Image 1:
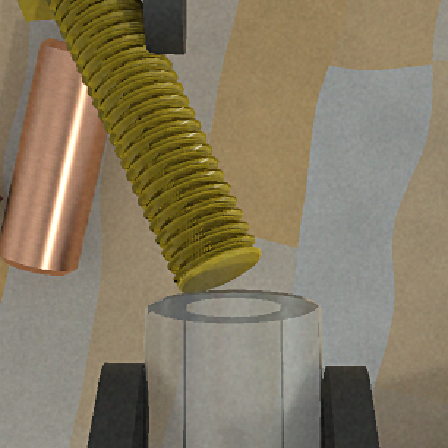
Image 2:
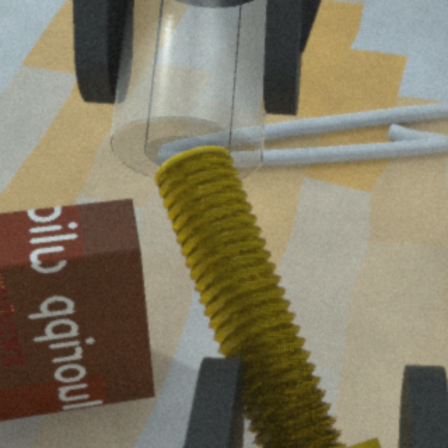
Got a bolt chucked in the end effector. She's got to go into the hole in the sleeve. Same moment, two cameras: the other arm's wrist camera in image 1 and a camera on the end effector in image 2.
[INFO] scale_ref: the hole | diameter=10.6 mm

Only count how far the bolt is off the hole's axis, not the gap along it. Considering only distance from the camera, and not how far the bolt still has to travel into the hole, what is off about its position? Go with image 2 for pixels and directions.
It is too close to the camera
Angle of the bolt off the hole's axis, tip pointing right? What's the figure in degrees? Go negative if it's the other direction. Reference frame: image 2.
-24.1
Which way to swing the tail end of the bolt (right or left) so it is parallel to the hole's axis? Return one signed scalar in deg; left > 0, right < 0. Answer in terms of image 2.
24.1
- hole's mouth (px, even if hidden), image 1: (233, 307)
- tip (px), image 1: (221, 273)
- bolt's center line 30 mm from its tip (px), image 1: (111, 40)
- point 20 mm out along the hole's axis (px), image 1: (232, 133)
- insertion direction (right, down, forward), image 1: [0.01, 0.98, -0.21]
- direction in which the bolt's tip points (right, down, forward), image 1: [0.41, 0.88, -0.23]
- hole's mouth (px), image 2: (186, 155)
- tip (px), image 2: (191, 165)
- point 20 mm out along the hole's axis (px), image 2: (172, 307)
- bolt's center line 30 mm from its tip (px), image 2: (280, 394)
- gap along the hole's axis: 0.0030 m
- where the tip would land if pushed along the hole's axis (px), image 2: (193, 142)
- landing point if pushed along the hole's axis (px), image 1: (221, 301)
